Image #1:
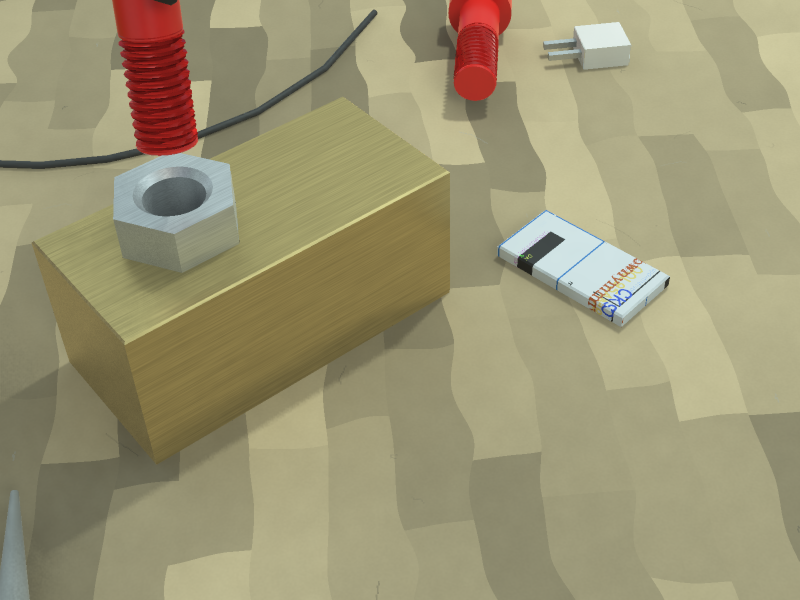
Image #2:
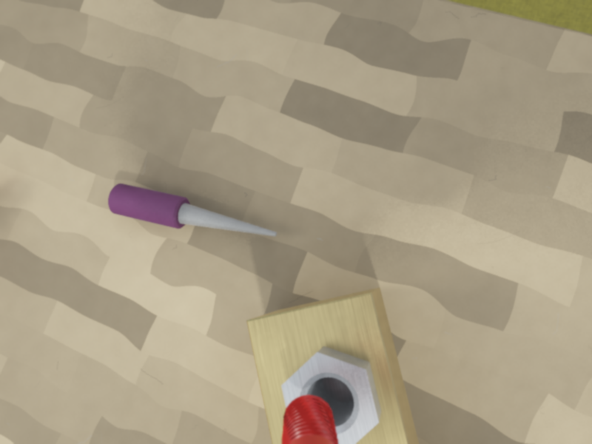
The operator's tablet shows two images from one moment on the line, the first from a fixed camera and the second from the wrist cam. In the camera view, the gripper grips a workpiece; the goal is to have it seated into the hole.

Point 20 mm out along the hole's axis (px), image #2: (317, 421)
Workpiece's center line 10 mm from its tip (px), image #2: (309, 432)
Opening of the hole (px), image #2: (328, 403)
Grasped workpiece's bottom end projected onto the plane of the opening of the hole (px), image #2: (318, 403)
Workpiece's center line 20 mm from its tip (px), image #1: (156, 67)

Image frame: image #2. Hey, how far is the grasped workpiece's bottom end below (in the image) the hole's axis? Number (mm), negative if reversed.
0
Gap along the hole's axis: 17 mm
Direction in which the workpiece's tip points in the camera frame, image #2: [-0.01, 0.00, 1.00]
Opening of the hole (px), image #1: (172, 190)
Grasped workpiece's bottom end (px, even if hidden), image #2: (308, 418)
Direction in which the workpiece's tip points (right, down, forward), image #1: [0.05, 0.87, 0.48]
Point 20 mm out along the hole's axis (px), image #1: (160, 128)
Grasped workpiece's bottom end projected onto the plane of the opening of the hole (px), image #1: (178, 198)
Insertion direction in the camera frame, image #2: [0.23, 0.09, 0.97]

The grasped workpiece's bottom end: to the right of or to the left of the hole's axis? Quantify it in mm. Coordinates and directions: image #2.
4 mm left

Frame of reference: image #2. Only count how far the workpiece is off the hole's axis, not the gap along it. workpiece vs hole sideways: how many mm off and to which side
4 mm, left

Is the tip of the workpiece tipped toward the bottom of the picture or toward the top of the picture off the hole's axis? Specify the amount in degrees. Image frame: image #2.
5° up
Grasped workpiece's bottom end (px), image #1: (167, 144)

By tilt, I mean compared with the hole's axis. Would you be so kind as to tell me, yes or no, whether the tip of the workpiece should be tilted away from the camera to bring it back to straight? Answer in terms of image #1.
Yes

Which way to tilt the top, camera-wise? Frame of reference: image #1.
Toward the camera.
